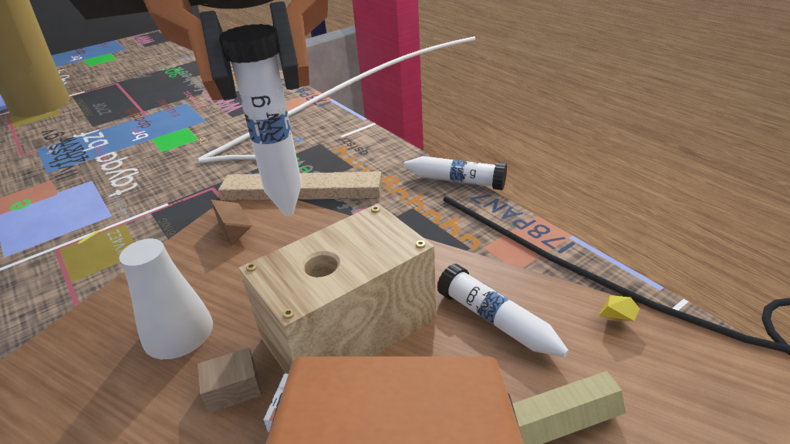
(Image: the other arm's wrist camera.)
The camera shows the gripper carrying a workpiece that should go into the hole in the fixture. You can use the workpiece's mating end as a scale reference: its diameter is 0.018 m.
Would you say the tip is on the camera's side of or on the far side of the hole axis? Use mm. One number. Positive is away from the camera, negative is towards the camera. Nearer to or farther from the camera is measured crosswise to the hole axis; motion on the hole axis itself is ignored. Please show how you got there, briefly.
Tip at (288,213), hole at (320,263)
Gap along the axis ≈ 42.2 mm
Pushed straight in, it lands at (303,276)
Its miss has a component of 8.9 px towards the camera
Scale that way ≈ 1.19 px/mm
Offset = 8.9 / 1.19 = 7.5 mm
Answer: -7.5
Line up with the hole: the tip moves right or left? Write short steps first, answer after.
Tip at (288,213), hole at (320,263)
Gap along the axis ≈ 42.2 mm
Pushed straight in, it lands at (303,276)
Its miss has a component of 19.5 px left
Scale that way ≈ 1.85 px/mm
Offset = 19.5 / 1.85 = 10.5 mm
Answer: right
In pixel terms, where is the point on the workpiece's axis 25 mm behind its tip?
(279,170)
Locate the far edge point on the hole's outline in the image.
(318,253)
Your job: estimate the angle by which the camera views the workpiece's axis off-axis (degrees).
56
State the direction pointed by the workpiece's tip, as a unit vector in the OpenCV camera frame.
[0.06, 0.80, 0.60]
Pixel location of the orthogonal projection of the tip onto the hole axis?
(308,201)
